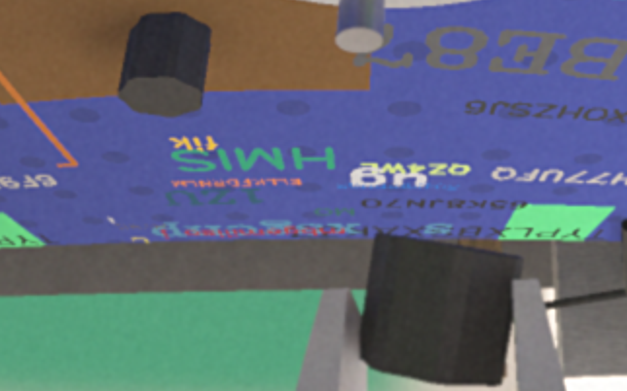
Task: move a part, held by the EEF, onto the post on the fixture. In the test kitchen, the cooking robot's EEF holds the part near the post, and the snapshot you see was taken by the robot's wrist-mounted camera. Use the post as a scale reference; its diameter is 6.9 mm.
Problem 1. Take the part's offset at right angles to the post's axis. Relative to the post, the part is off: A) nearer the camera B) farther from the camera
B

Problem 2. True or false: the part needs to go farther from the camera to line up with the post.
False

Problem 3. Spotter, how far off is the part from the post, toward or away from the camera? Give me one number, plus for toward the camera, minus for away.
-18.1 mm

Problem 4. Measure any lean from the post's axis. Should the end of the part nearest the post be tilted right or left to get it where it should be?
left

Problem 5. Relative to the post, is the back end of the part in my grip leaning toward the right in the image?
No

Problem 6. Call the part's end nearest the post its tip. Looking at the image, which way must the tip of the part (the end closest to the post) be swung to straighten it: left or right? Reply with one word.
left

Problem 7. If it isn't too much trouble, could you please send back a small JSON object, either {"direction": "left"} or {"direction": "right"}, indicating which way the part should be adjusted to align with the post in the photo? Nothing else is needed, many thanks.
{"direction": "left"}

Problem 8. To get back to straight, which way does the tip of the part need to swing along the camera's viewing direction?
Away from the camera

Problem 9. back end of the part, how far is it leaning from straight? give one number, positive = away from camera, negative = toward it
+18°

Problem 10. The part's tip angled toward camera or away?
toward
